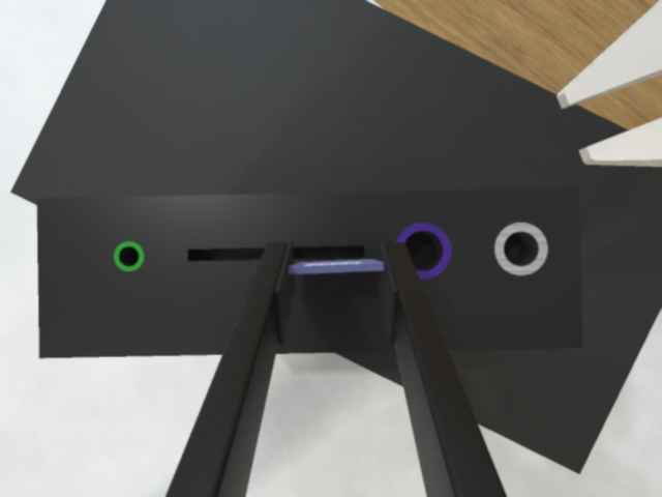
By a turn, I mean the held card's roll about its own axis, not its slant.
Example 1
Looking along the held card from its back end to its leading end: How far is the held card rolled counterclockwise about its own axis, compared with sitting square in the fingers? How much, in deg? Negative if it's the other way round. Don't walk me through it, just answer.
2
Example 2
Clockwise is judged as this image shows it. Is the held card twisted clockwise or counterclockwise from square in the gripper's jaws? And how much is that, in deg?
2 degrees counterclockwise
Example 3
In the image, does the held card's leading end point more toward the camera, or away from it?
Away
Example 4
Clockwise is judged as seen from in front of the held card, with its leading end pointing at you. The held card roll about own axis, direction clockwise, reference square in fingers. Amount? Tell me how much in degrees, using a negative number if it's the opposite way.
2
